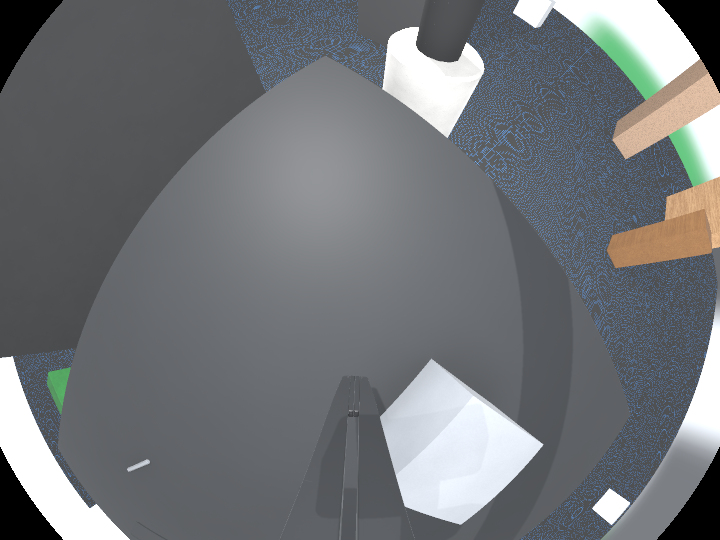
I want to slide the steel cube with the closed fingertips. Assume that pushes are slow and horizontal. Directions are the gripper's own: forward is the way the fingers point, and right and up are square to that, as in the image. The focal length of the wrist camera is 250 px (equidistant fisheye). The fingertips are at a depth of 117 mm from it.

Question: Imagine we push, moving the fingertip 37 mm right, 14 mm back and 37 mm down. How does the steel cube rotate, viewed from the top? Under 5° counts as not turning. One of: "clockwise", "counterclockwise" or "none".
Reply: counterclockwise
